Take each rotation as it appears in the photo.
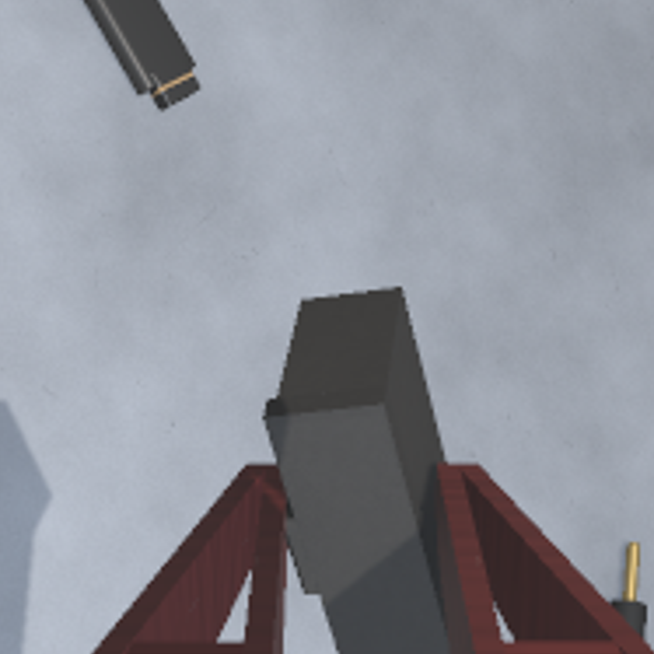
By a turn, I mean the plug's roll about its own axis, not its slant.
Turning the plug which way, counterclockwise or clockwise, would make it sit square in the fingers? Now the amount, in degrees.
Clockwise, 13°
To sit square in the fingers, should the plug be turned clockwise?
Yes
